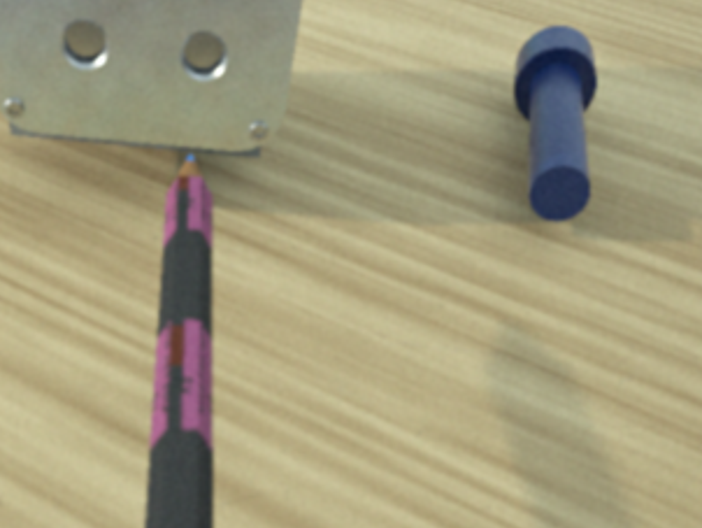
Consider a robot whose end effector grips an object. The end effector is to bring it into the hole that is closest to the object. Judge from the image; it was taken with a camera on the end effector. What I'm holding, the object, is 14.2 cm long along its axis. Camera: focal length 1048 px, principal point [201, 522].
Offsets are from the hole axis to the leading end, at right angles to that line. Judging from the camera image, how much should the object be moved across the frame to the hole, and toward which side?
4 mm toward the right
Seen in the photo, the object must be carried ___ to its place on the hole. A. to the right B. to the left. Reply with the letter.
A
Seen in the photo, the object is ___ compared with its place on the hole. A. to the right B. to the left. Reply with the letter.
B
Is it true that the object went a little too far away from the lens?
Yes
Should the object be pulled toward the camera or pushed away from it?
pulled
